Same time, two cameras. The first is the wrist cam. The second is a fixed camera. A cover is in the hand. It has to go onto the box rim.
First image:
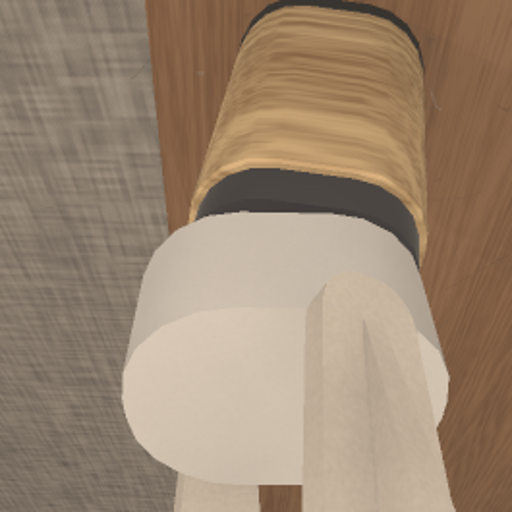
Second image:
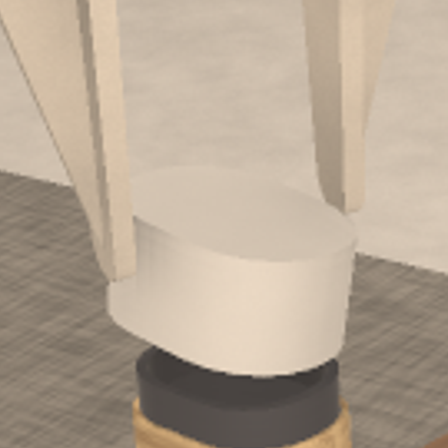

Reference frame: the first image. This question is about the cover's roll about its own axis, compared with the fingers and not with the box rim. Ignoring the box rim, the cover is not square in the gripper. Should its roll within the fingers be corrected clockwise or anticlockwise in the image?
Clockwise

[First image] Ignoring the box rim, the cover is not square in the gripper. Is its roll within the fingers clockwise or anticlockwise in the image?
Anticlockwise

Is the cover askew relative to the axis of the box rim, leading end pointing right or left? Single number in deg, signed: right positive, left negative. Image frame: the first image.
-7

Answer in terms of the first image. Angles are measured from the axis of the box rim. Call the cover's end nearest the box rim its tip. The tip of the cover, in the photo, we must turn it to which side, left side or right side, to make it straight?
right

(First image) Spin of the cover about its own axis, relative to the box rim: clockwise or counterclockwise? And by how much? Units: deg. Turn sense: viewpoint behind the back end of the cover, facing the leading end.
counterclockwise, 3 deg

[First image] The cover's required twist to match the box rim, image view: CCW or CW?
CW

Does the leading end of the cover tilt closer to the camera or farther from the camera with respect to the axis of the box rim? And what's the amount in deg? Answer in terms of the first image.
farther, 8 deg

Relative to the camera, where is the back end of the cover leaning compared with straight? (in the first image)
Toward the camera
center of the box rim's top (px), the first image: (301, 278)
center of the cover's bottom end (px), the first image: (282, 310)
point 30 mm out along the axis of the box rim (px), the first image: (285, 396)
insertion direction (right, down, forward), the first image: [0.10, -0.81, 0.58]
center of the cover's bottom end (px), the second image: (224, 324)
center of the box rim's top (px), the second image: (236, 366)
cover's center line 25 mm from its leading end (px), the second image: (236, 216)
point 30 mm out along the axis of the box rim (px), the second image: (226, 238)
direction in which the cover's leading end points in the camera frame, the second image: [-0.11, 0.91, 0.40]
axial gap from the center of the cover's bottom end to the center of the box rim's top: 9.4 mm
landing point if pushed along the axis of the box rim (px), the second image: (227, 363)
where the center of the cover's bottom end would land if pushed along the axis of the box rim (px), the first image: (287, 276)

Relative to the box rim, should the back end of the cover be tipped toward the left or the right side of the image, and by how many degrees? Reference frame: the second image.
Toward the left side, 10 degrees
